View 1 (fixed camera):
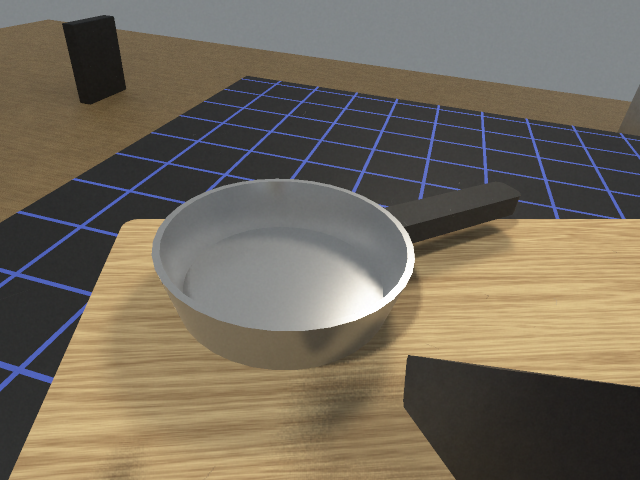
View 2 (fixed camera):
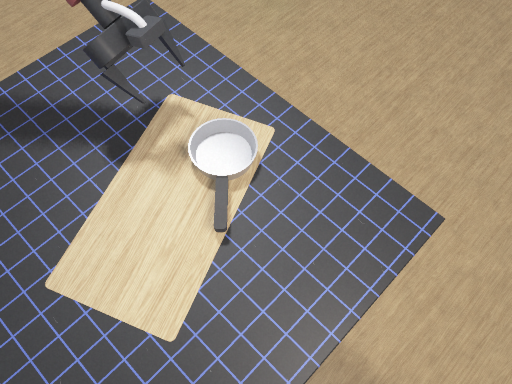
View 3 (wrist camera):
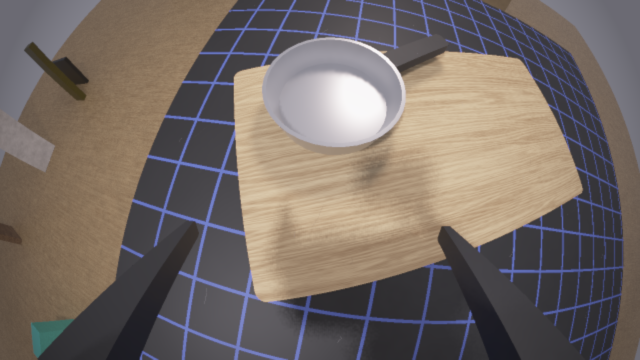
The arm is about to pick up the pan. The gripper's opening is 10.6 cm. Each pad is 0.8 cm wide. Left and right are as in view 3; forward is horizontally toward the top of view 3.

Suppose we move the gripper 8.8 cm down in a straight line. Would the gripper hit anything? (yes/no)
no
